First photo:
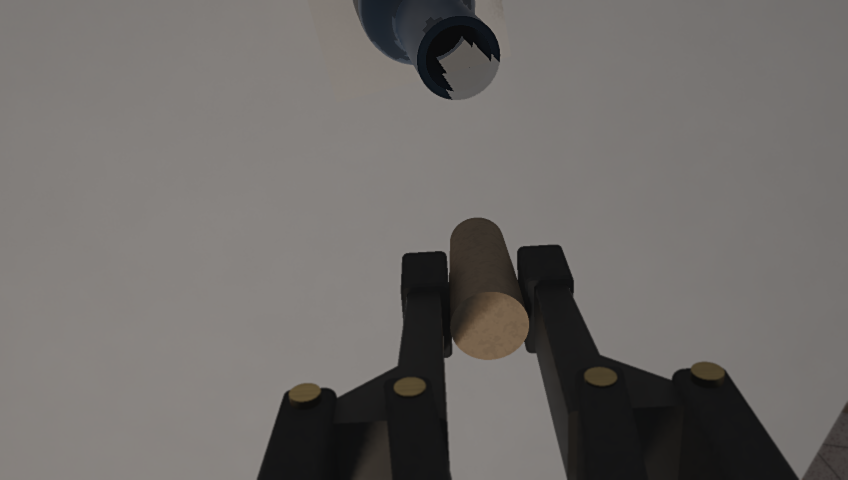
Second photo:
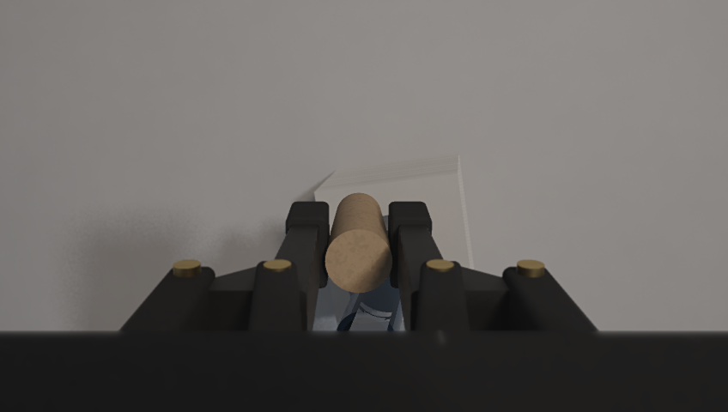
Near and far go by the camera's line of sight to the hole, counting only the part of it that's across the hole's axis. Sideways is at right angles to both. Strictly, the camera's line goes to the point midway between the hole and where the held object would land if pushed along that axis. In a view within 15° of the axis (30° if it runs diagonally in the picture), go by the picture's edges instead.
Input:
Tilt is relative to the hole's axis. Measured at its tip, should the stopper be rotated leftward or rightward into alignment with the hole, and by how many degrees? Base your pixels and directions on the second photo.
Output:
Rightward, 9°
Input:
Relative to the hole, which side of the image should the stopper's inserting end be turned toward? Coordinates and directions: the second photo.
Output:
Right
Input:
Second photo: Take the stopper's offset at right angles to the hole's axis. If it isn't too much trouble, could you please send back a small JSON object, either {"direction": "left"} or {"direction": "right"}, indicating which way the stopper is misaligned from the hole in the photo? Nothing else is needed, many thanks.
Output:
{"direction": "left"}
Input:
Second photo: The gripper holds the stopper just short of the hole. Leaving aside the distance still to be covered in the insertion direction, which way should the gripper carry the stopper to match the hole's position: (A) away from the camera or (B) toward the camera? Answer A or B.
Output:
A
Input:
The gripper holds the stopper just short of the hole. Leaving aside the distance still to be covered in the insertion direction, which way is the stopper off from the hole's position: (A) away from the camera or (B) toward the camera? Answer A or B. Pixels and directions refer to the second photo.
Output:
B
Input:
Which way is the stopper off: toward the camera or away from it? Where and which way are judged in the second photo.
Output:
Toward the camera, 35.9 mm.
